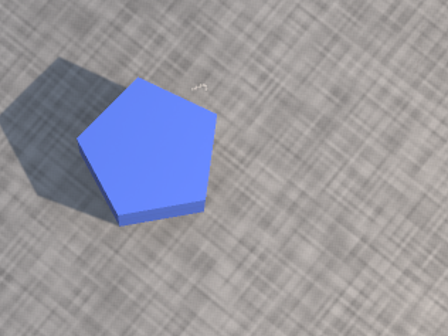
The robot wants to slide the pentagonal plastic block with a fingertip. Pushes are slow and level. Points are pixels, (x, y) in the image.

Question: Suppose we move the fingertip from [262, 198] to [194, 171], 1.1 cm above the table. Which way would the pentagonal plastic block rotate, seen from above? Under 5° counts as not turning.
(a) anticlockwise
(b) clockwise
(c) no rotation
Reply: c

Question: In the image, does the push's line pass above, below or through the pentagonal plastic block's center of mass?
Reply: Through it

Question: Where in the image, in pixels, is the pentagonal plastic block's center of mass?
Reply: [151, 155]

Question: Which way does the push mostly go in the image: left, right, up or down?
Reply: left
